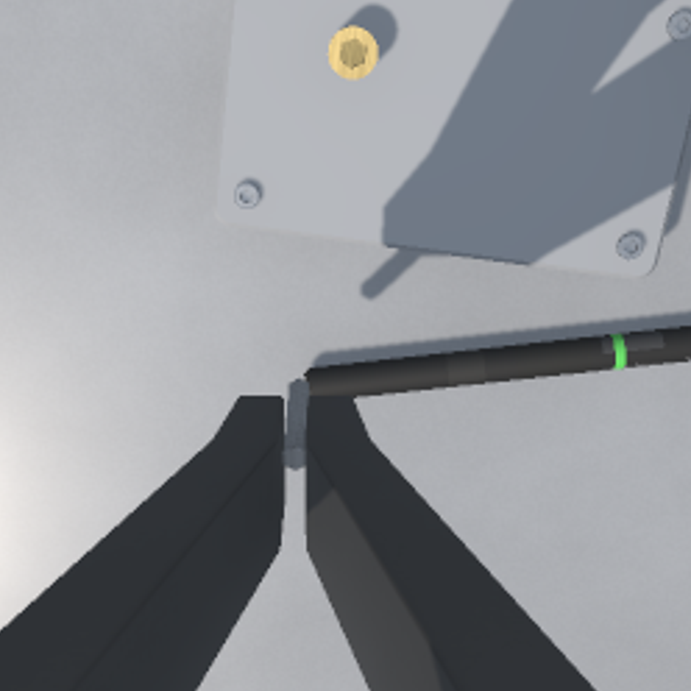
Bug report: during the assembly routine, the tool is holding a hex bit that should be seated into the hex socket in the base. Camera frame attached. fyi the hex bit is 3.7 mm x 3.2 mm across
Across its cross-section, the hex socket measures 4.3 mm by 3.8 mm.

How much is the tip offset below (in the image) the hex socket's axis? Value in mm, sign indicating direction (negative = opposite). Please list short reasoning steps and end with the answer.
Tip at [299, 388], hex socket at [353, 53]
Gap along the axis ≈ 4.1 mm
Pushed straight in, it lands at [299, 380]
Its miss has a component of 326.0 px down in the image
Scale that way ≈ 6.42 px/mm
Offset = 326.0 / 6.42 = 50.8 mm
=> 50.8

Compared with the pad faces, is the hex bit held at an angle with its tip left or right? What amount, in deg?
Left, 1°

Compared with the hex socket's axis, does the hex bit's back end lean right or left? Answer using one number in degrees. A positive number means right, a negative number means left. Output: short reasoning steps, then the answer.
Tip at [299, 388]
30 mm back along its center line: [295, 454]
If it were straight, that would be at [292, 459]
The difference has a component of 3.0 px right
At about 7.42 px/mm, that's 3.0 / 7.42 = 0.4 mm
Its back end leans asin(0.4 / 30) = 1° that way, so its tip points left
=> 1

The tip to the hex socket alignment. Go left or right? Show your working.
Tip at [299, 388], hex socket at [353, 53]
Gap along the axis ≈ 4.1 mm
Pushed straight in, it lands at [299, 380]
Its miss has a component of 54.1 px left
Scale that way ≈ 6.4 px/mm
Offset = 54.1 / 6.4 = 8.5 mm
=> Right

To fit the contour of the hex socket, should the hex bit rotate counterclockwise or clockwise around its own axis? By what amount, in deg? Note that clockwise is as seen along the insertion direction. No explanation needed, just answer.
Clockwise, 7°

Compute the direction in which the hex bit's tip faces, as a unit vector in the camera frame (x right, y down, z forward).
[-0.02, -0.34, 0.94]

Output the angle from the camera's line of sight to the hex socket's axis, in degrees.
2°

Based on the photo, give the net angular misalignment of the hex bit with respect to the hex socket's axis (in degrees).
2°
